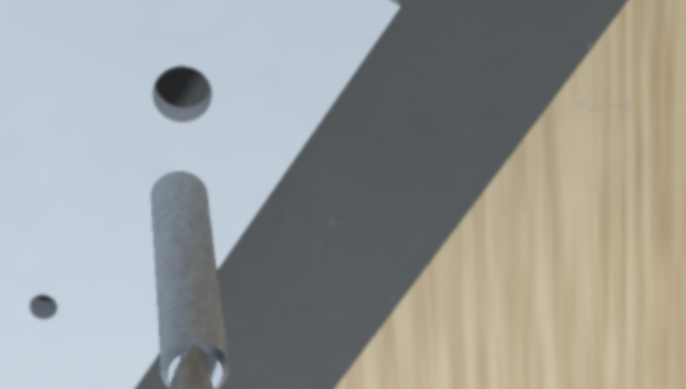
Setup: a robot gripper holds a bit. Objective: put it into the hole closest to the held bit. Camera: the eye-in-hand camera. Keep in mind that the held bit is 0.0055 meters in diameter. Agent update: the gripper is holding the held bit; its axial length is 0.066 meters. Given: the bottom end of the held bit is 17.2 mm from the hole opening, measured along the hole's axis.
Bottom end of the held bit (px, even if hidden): (178,193)
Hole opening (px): (182,94)
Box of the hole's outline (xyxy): [152, 66, 212, 122]
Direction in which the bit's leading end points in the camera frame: [-0.07, -0.51, 0.86]
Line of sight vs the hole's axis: 20.1°
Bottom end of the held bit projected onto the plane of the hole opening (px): (182,128)
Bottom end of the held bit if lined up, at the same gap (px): (178,157)
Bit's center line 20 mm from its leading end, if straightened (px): (173,288)
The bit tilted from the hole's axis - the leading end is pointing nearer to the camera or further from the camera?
Nearer
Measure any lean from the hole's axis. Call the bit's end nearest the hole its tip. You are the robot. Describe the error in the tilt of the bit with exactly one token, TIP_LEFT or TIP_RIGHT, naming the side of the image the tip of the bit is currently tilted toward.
TIP_LEFT
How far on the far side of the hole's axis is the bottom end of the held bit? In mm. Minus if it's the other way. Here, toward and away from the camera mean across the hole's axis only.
3.7
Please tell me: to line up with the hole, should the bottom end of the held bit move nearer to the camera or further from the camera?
Nearer
